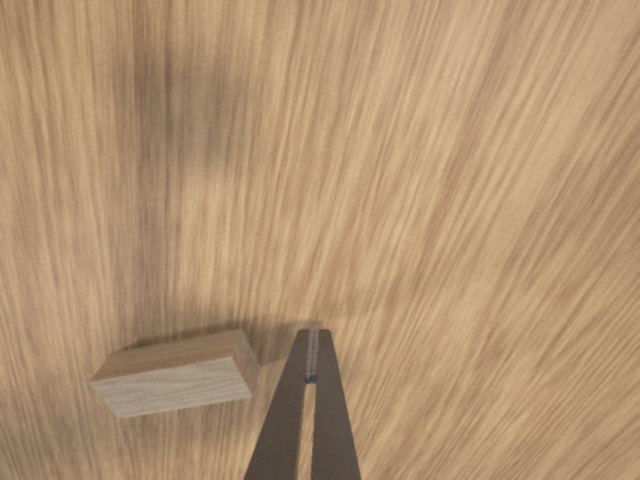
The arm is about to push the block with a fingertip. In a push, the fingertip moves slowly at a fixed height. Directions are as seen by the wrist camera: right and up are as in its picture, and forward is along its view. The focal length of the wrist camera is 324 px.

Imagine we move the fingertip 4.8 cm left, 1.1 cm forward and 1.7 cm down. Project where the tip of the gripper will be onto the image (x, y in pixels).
(215, 362)

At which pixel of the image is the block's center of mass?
(178, 374)

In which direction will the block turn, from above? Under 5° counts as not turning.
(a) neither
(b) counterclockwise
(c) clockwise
a

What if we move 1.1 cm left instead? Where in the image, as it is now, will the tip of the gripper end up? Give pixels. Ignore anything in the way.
(289, 332)
